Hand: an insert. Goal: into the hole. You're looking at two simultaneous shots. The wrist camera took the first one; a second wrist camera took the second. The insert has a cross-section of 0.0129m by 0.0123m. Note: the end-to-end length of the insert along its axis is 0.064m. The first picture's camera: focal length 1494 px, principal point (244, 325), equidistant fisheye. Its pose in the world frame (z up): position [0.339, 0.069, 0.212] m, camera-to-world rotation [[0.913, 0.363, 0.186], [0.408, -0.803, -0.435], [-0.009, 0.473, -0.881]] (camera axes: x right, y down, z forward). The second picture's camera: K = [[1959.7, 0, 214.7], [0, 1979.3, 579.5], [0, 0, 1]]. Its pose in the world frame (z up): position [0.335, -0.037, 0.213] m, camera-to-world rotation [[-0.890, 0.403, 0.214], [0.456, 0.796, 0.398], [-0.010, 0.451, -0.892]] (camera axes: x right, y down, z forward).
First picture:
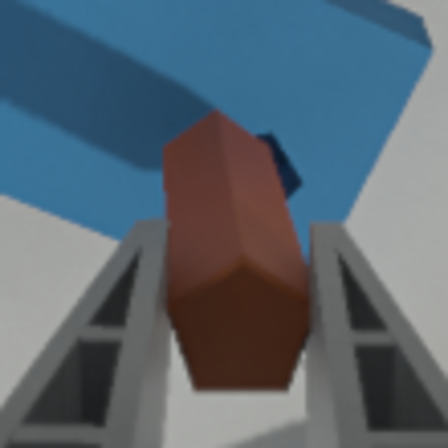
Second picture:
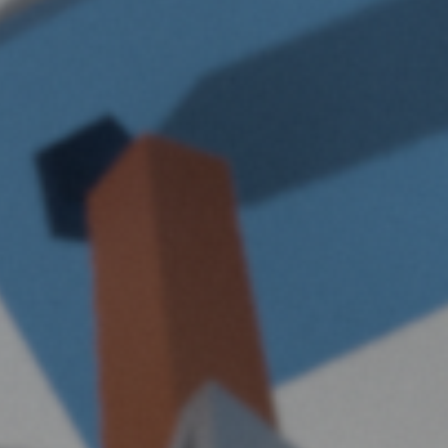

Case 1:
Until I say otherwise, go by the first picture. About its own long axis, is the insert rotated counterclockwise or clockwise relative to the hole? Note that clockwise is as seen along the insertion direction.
Counterclockwise

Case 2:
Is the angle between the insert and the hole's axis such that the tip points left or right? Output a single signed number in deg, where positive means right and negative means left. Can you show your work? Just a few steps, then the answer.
Tip at (216, 161)
50 mm back along its center line: (234, 283)
If it were straight, that would be at (202, 361)
The difference has a component of 29.6 px right
At about 10.77 px/mm, that's 29.6 / 10.77 = 2.7 mm
Its tail end leans asin(2.7 / 50) = 3° that way, so its tip points left
So: -3

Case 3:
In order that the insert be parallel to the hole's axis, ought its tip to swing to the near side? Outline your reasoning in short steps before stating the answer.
If it were straight, the insert would be seen about 22° from end-on
It's seen about 13° from end-on
Its tail end leans 22 - 13 = 9° to the near side, so its tip points to the far side
So: Yes

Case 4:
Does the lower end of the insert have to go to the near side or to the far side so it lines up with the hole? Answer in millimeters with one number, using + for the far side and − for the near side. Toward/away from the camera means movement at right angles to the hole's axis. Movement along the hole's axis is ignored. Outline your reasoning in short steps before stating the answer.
The first picture: tip at (216, 161), hole at (250, 178)
The second picture: tip at (163, 197), hole at (100, 186)
Let g be the gap along the axis, d the offset away from the first picture's camera, and s the offset to the right in the first picture
s ≈ -4.4 mm
In the first picture it looks -2.0 mm out along the axis: 0.38 g + 0.92 d + 0.03 s = -2.0
In the second picture it looks -0.4 mm out along the axis: 0.28 g - 0.44 d + 0.85 s = -0.4
Solving: g = 5.3 mm, d = -4.2 mm
So: 4.2
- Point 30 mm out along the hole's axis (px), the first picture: (248, 282)
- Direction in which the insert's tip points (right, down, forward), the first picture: [-0.05, -0.33, 0.94]
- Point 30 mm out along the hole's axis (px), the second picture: (76, 291)
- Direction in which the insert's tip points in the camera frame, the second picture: [-0.07, -0.58, 0.81]
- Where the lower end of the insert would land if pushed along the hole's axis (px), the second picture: (165, 181)
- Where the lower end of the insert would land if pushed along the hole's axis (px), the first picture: (217, 146)
